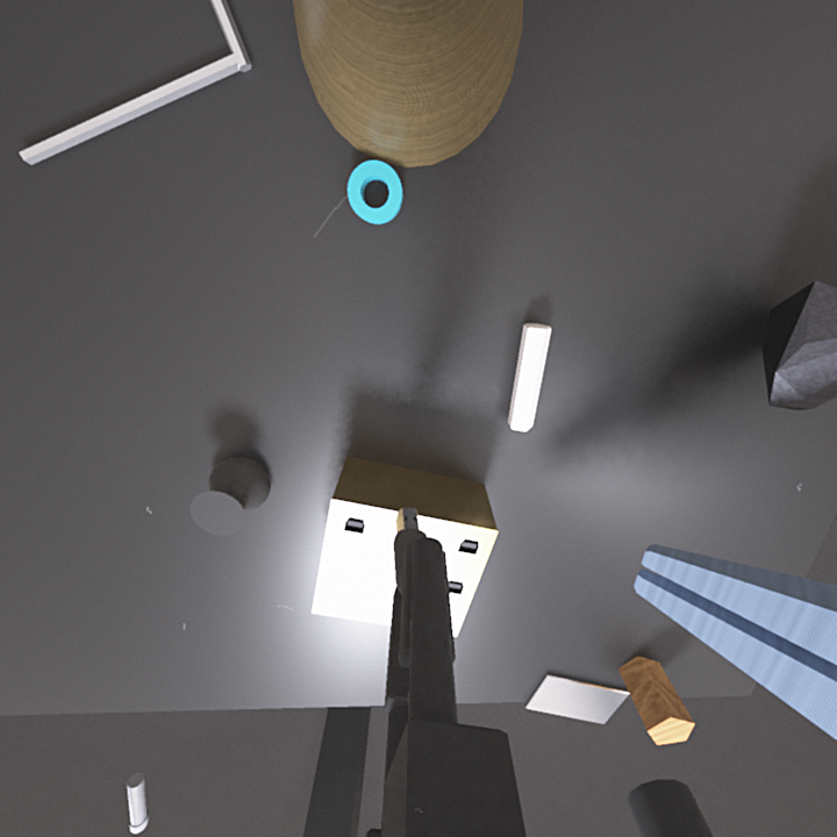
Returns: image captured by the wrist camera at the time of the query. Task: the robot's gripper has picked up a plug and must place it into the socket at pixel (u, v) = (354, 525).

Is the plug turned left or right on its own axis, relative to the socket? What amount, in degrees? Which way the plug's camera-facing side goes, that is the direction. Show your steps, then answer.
Across its leading end, its midline runs from (397, 513) to (417, 515)
Matched to the socket, that would run from (397, 513) to (417, 515)
So it's rolled about 0°
Answer: 0°
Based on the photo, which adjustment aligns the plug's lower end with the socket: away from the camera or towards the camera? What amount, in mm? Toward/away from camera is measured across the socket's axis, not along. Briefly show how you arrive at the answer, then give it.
Leading end at (407, 514), socket at (354, 525)
Gap along the axis ≈ 2.9 mm
Pushed straight in, it lands at (407, 509)
Its miss has a component of 22.0 px towards the camera
Scale that way ≈ 2.03 px/mm
Offset = 22.0 / 2.03 = 10.8 mm
Answer: away, 10.8 mm
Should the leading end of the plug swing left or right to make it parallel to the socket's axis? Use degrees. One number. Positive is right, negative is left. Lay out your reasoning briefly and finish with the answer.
Leading end at (407, 514)
10 mm back along its center line: (409, 534)
If it were straight, that would be at (406, 531)
The difference has a component of 3.5 px right
At about 2.71 px/mm, that's 3.5 / 2.71 = 1.3 mm
Its rear end leans asin(1.3 / 10) = 7° that way, so its leading end points left
Answer: 7
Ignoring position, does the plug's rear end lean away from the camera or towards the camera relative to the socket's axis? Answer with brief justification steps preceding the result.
Leading end at (407, 514)
10 mm back along its center line: (409, 534)
If it were straight, that would be at (406, 531)
The difference has a component of 3.3 px away from the camera
At about 2.19 px/mm, that's 3.3 / 2.19 = 1.5 mm
Its rear end leans asin(1.5 / 10) = 9° that way, so its leading end points towards the camera
Answer: away
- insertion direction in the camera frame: [0.00, -0.40, 0.92]
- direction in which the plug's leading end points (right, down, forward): [-0.10, -0.54, 0.83]
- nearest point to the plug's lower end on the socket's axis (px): (353, 530)
